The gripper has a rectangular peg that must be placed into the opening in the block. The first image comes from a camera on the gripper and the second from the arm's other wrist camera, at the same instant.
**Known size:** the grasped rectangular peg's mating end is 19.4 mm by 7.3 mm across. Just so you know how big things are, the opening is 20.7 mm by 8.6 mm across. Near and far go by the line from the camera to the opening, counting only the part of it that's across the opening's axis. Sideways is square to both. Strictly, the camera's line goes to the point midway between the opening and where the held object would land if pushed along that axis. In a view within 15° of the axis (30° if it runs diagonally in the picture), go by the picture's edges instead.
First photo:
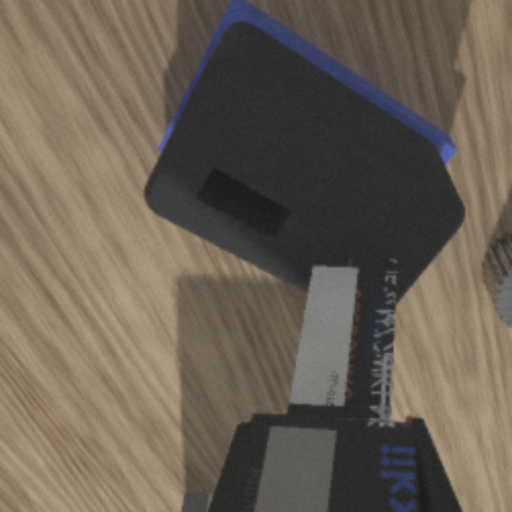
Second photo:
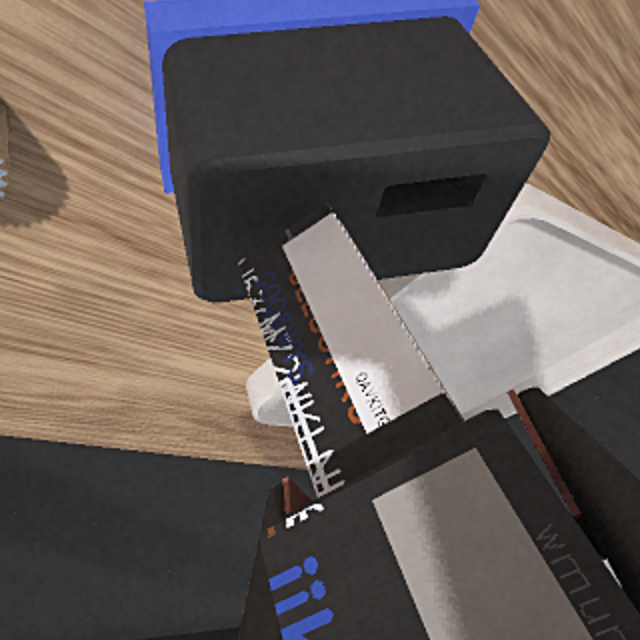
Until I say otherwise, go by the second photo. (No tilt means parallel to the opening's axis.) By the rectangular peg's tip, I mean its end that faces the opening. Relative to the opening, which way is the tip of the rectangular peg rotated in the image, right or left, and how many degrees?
Left, 6 degrees

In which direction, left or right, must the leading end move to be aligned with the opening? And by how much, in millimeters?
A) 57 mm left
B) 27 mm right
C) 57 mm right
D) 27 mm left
B

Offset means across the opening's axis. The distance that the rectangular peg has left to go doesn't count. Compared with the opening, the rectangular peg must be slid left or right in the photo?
Right

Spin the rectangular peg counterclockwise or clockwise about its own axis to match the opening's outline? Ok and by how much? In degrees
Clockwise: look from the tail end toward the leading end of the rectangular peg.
Clockwise, 34°

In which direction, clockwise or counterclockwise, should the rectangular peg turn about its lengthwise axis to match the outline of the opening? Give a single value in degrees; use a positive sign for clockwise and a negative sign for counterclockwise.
34

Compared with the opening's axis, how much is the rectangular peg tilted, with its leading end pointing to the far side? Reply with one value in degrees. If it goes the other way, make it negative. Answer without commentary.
12

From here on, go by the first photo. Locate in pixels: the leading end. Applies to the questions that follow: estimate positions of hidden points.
(355, 270)

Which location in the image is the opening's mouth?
(244, 205)

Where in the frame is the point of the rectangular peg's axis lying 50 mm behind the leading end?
(336, 449)

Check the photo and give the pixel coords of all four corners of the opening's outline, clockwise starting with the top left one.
(213, 167), (292, 212), (274, 240), (196, 197)

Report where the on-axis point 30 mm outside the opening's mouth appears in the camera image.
(231, 269)

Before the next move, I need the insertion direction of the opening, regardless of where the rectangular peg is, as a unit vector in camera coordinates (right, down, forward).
[-0.01, -0.57, 0.82]

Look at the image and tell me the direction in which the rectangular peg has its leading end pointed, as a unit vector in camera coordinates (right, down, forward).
[0.11, -0.71, 0.69]

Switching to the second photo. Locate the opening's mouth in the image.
(430, 197)

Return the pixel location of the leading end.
(291, 245)

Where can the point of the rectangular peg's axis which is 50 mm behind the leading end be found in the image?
(408, 493)

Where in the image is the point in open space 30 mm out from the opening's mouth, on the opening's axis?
(504, 325)

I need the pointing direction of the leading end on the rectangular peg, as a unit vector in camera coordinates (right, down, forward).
[-0.19, -0.63, 0.75]

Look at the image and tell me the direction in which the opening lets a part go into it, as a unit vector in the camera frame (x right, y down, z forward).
[-0.19, -0.79, 0.59]

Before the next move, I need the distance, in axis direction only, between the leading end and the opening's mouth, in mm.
6 mm

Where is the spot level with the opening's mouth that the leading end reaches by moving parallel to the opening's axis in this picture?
(283, 221)

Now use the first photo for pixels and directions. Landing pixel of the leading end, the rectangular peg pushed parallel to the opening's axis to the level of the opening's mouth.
(354, 258)
